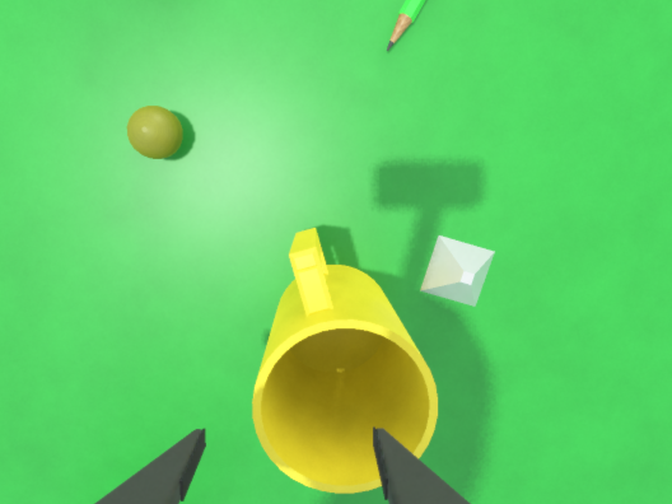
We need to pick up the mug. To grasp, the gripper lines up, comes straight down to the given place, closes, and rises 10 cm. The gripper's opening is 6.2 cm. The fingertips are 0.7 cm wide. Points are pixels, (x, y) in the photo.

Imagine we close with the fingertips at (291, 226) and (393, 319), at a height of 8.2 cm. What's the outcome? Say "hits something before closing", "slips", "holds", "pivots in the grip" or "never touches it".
hits something before closing
